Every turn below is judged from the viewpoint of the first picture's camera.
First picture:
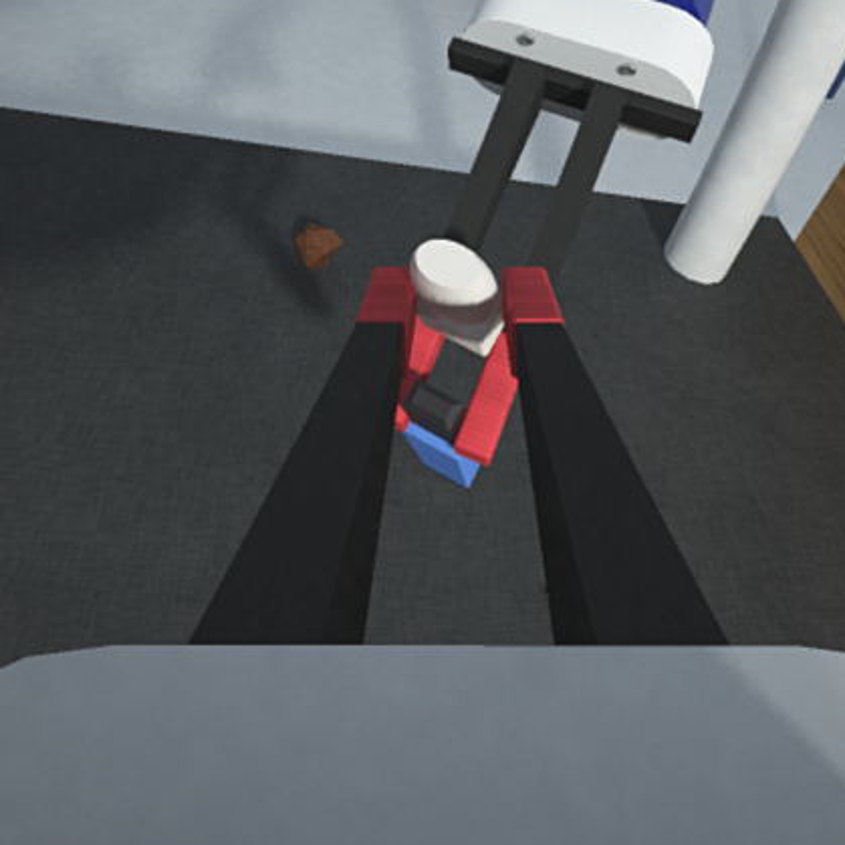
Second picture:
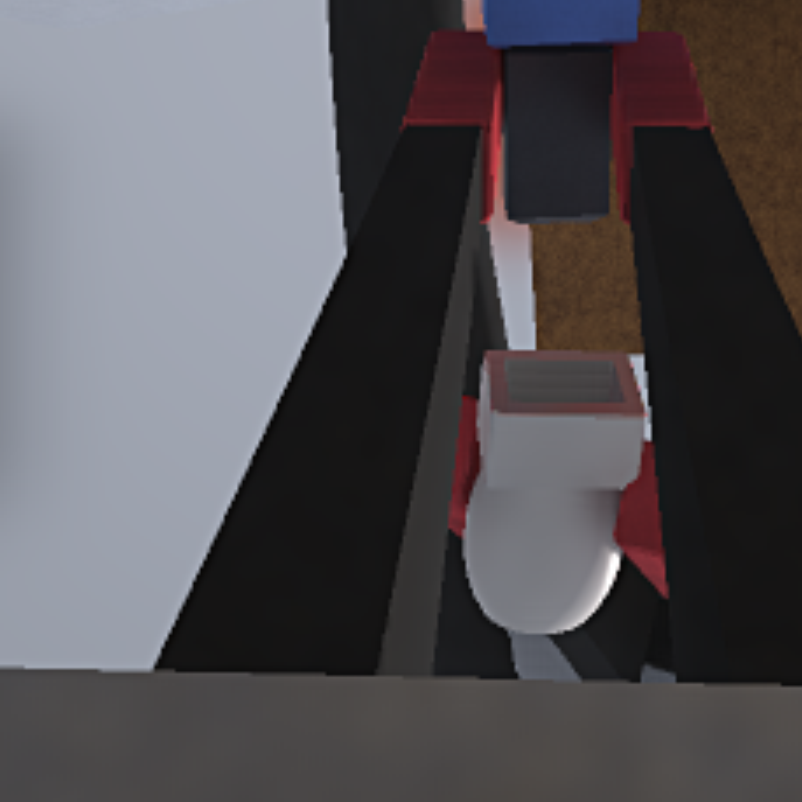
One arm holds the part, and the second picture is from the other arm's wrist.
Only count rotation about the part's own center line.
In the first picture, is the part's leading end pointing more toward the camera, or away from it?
away
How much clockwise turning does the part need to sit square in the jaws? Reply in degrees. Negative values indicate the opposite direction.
-29.7
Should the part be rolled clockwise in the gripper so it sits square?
no
